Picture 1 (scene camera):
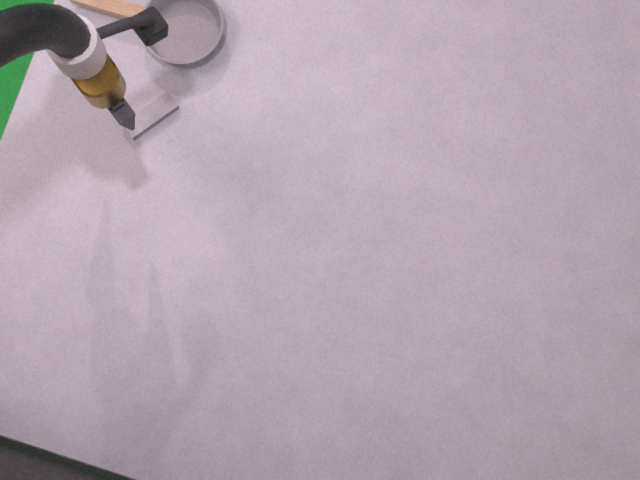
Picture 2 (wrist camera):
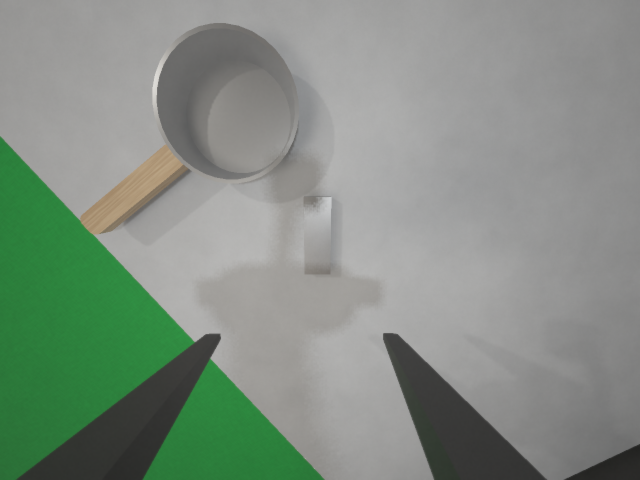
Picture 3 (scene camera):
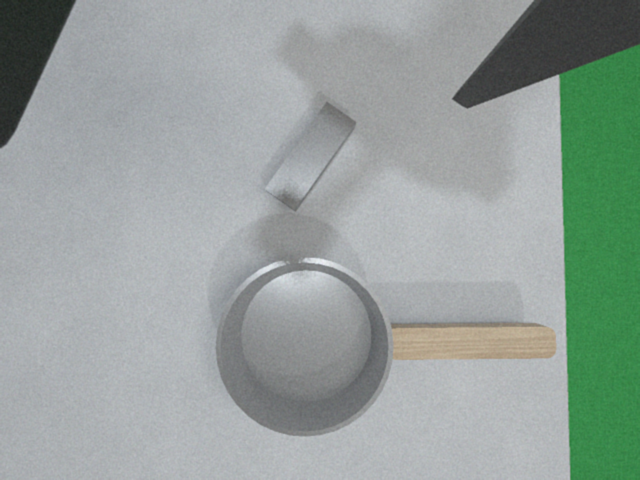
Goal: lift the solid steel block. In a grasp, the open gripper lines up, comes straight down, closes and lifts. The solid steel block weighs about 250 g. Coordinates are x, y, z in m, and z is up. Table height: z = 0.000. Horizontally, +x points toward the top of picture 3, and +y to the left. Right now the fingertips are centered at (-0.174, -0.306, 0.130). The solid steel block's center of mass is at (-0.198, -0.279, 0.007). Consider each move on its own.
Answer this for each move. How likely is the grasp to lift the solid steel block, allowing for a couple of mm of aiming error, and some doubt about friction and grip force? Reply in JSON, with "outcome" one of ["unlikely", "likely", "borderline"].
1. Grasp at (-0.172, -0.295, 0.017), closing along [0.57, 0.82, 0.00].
{"outcome": "unlikely"}
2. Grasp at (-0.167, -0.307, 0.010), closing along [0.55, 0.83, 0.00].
{"outcome": "borderline"}
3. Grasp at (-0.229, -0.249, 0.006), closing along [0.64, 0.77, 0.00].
{"outcome": "unlikely"}
